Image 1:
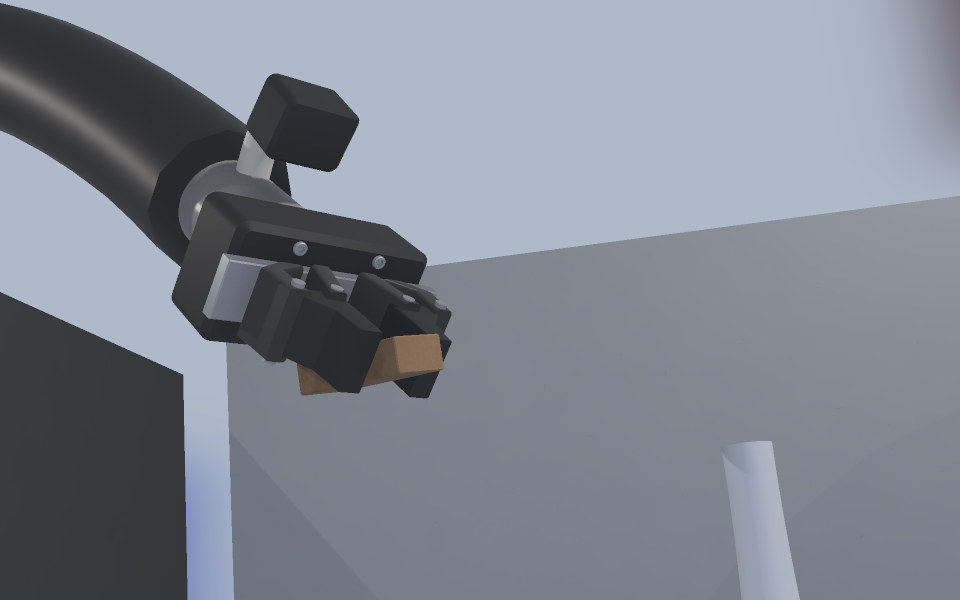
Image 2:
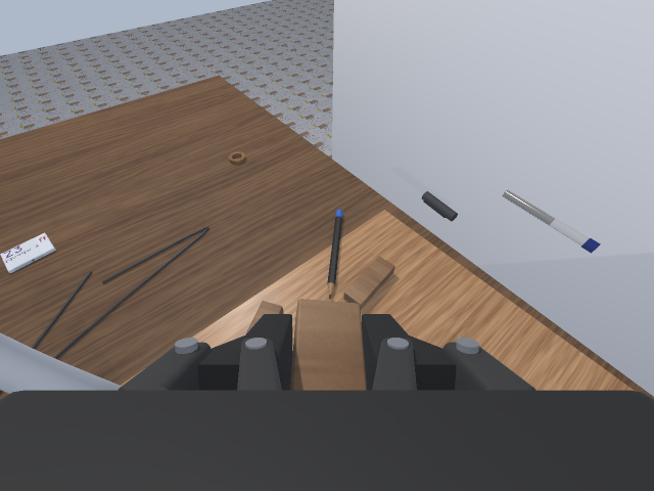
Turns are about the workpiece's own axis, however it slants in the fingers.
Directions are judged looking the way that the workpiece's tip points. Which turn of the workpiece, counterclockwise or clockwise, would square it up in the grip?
Counterclockwise
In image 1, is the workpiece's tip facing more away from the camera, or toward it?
Toward
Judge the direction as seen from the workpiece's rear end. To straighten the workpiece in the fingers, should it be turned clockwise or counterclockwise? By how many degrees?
8.3° counterclockwise
